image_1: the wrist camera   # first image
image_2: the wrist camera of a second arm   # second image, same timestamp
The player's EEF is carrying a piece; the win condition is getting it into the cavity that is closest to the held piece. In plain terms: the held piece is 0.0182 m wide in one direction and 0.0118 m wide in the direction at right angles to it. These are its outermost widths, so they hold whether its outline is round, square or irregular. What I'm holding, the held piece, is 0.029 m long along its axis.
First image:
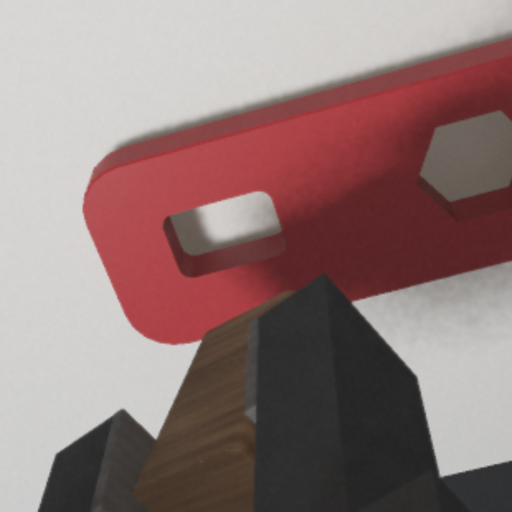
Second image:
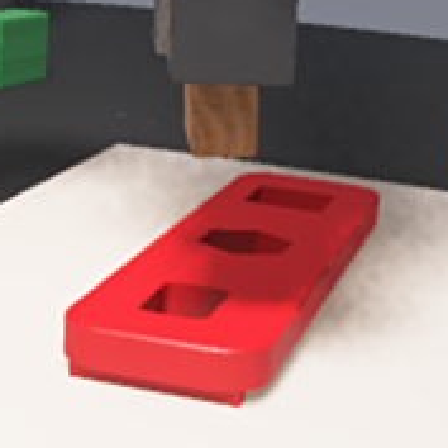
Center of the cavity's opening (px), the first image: (224, 235)
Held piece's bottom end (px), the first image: (270, 340)
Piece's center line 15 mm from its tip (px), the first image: (243, 415)
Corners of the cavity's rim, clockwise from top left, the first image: (158, 218), (268, 188), (289, 252), (183, 280)
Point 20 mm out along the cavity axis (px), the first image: (221, 301)
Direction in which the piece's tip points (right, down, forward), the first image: [0.24, -0.46, 0.86]
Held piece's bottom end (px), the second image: (219, 135)
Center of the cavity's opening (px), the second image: (185, 300)
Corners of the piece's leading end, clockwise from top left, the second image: (183, 116), (245, 113), (258, 156), (192, 159)
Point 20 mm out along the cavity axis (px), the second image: (194, 195)
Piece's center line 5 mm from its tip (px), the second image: (220, 110)
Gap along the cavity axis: 30 mm
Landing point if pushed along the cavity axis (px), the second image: (206, 291)
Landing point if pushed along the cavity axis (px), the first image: (266, 234)
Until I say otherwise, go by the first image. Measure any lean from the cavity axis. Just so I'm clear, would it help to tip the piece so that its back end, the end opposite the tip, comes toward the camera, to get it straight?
Yes
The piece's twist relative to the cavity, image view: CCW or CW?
CCW
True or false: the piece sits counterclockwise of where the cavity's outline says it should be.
True.
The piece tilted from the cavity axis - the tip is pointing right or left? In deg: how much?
Right, 15 degrees
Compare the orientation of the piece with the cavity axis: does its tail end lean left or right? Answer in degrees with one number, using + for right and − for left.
-15
